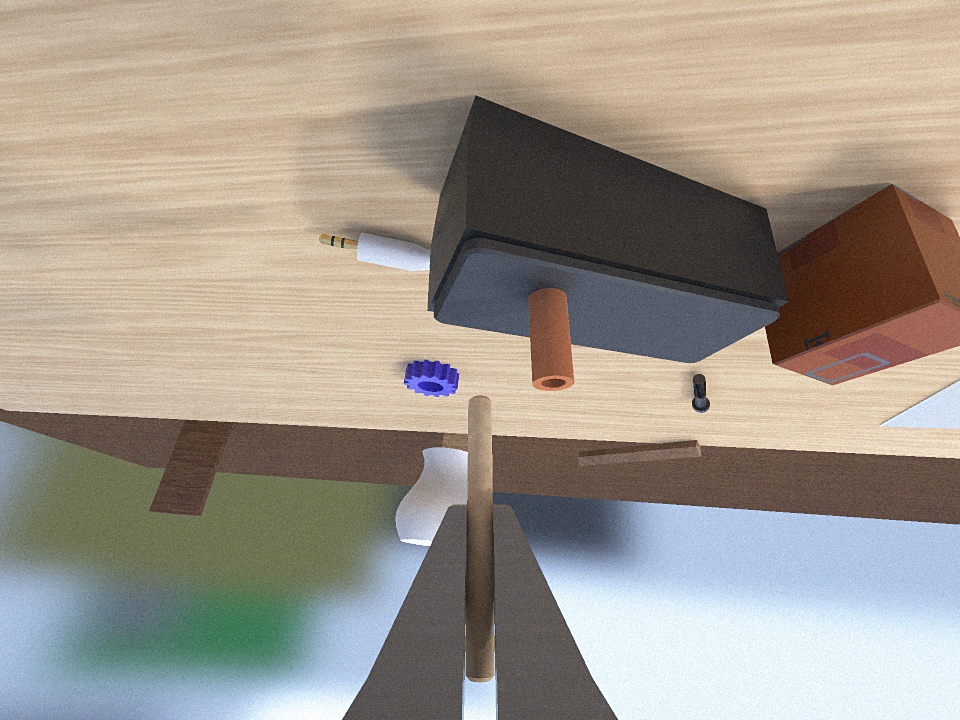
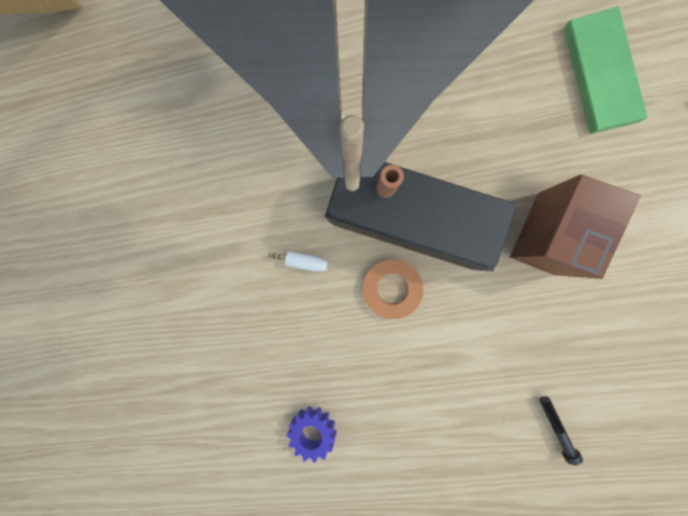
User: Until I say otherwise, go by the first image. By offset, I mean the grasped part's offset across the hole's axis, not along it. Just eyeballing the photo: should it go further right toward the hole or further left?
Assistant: It should go further right.

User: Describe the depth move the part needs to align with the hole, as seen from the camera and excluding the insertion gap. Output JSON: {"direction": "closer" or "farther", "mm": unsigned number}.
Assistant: {"direction": "closer", "mm": 2.4}

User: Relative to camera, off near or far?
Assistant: Far
